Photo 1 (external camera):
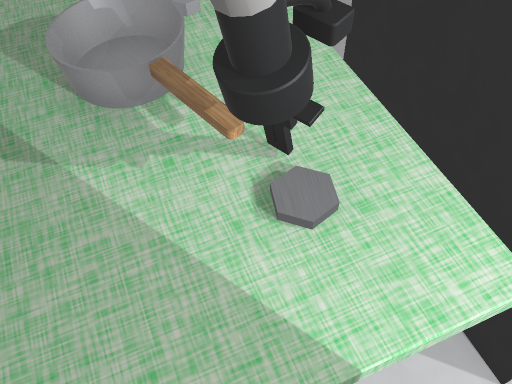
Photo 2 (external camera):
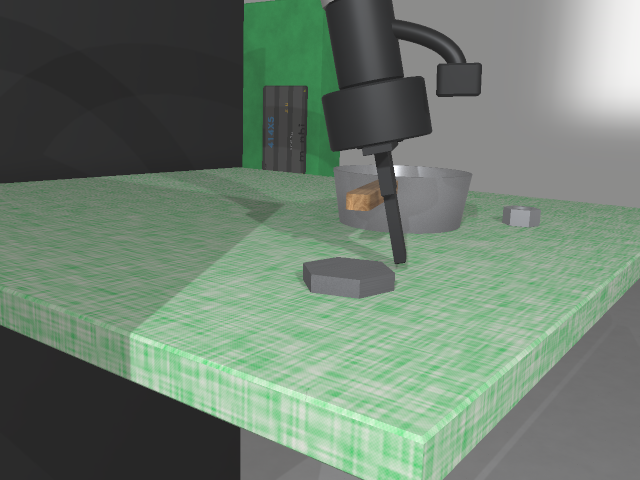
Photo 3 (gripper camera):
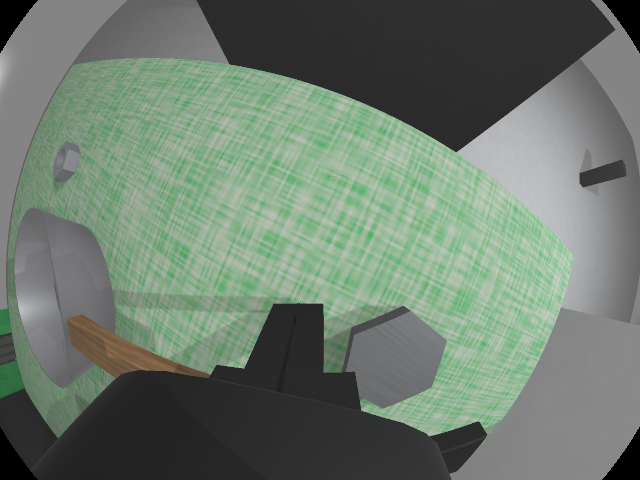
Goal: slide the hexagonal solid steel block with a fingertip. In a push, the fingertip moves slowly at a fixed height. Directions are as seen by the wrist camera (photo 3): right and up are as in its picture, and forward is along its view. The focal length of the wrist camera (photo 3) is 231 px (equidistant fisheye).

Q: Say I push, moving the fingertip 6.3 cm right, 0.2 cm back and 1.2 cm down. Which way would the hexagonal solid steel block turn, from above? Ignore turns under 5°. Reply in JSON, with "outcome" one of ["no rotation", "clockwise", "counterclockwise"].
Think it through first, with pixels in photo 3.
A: The push goes from [298, 310] to [402, 326].
In photo 3, it goes mostly right.
The center of mass is at [394, 360].
The push's line passes above the center of mass.
Pushing right, above the center of mass, turns it clockwise.
Answer: {"outcome": "clockwise"}
